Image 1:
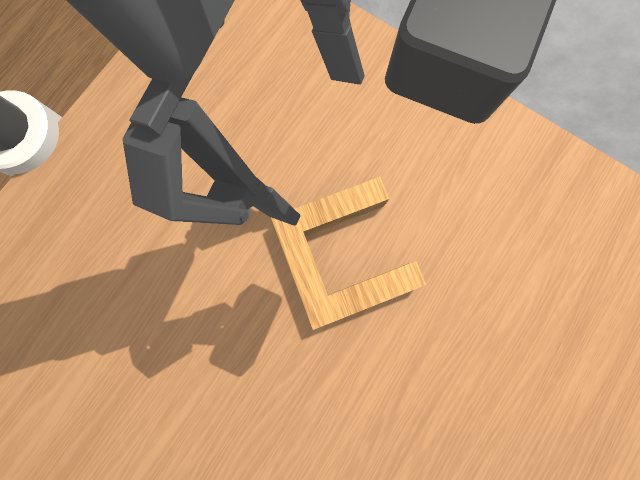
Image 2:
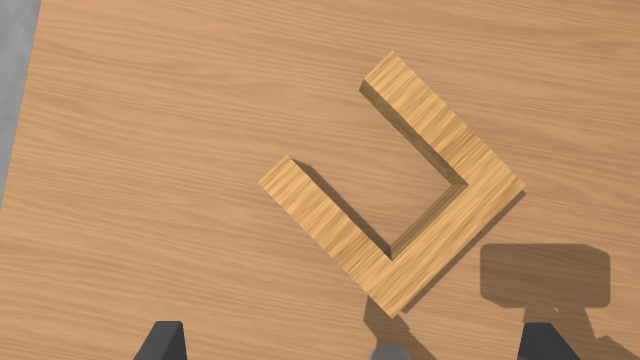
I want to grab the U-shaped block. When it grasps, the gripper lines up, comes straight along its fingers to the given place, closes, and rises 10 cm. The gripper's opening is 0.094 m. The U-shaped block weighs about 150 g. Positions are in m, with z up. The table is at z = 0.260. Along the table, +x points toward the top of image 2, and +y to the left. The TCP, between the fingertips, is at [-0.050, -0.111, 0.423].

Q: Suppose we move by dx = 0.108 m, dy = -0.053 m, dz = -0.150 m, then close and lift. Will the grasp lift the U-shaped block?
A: Yes.

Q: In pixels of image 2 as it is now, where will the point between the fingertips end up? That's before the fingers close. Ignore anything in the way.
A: [411, 95]

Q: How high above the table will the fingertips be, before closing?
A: 0.013 m

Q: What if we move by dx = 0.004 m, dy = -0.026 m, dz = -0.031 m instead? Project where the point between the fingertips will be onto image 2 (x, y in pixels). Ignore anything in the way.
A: [417, 305]

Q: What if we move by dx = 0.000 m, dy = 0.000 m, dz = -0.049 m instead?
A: [341, 302]

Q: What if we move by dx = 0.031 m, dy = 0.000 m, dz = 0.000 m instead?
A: [353, 245]
